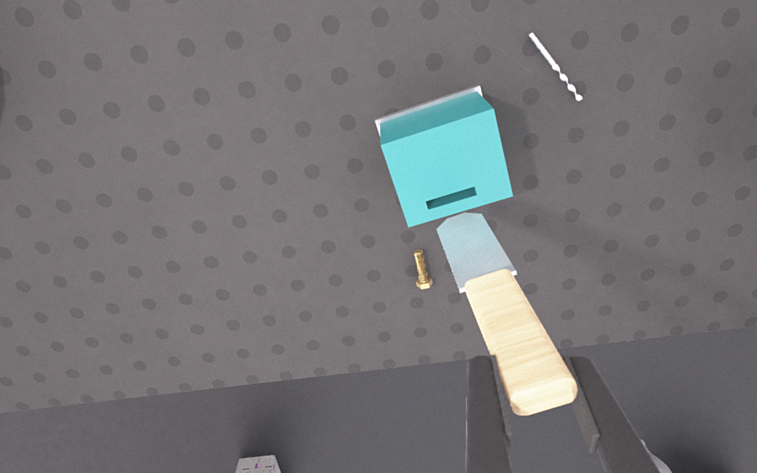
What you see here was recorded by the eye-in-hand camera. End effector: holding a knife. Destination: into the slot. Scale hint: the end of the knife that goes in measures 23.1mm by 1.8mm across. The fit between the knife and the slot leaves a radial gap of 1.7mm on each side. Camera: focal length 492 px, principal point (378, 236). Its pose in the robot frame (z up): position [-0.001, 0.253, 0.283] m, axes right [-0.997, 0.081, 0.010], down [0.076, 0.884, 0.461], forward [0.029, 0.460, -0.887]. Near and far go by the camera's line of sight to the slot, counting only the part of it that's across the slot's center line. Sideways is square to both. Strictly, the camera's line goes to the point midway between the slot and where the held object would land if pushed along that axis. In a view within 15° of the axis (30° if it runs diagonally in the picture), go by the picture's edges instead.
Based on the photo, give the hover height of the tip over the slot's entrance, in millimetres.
11 mm
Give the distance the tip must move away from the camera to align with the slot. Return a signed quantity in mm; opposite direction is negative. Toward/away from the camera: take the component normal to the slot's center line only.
-5
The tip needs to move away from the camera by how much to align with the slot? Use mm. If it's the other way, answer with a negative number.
-5
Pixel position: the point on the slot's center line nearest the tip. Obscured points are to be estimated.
(454, 207)
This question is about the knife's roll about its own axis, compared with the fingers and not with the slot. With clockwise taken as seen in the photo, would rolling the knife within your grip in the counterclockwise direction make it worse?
Yes
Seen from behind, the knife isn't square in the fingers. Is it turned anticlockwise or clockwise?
anticlockwise
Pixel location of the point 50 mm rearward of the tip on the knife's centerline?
(480, 265)
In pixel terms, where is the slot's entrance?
(451, 198)
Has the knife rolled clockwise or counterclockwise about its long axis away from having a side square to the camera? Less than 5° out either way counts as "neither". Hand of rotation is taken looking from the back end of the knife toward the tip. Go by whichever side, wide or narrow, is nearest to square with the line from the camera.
clockwise
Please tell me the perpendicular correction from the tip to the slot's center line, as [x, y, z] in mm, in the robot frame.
[0.8, -5.2, 0.0]
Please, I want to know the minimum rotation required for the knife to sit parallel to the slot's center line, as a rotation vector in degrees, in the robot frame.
[-1, 3, 0]
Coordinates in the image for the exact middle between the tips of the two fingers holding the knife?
(527, 362)
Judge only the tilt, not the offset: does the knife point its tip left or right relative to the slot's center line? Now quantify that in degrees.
left, 3°
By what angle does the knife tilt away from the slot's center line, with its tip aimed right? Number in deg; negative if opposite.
-3
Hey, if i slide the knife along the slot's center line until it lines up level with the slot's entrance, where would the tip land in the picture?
(452, 207)
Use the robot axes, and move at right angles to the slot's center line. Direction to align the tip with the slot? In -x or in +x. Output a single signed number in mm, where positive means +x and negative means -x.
1
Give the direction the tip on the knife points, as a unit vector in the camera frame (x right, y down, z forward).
[-0.06, -0.45, 0.89]
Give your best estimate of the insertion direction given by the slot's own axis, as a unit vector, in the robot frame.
[0.00, 0.00, -1.00]
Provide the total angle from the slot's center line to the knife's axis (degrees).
3°
